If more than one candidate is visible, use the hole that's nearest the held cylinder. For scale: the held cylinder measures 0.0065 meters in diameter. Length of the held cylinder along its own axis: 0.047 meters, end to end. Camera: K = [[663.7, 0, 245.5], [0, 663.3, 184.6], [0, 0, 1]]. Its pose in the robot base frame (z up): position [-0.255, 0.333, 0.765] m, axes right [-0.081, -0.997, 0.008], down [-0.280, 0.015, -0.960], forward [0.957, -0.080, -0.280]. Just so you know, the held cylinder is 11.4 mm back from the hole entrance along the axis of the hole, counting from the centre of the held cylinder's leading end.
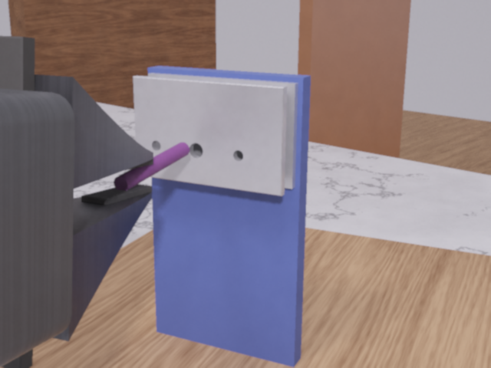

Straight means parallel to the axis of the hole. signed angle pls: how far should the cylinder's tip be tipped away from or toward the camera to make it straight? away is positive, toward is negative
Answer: +2°

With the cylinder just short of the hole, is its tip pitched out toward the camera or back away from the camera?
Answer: Out toward the camera

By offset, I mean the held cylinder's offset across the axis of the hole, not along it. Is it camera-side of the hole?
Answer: Yes.

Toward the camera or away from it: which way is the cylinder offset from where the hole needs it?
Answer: Toward

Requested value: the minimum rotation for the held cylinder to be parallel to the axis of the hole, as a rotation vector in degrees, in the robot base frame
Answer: [2, 4, 0]

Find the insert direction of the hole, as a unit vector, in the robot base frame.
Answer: [0.87, -0.50, 0.00]

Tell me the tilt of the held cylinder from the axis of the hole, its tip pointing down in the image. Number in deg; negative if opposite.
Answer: -5

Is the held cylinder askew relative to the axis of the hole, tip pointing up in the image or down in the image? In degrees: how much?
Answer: up, 5°

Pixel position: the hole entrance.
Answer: [196, 150]

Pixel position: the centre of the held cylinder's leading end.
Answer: [183, 149]

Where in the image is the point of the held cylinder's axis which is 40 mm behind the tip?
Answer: [131, 178]

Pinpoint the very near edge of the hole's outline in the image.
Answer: [202, 148]

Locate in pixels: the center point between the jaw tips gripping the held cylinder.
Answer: [141, 173]

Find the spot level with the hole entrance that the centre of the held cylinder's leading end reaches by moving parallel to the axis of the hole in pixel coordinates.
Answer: [196, 144]

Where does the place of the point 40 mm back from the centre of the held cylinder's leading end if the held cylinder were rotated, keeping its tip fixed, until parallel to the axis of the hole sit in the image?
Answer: [130, 169]
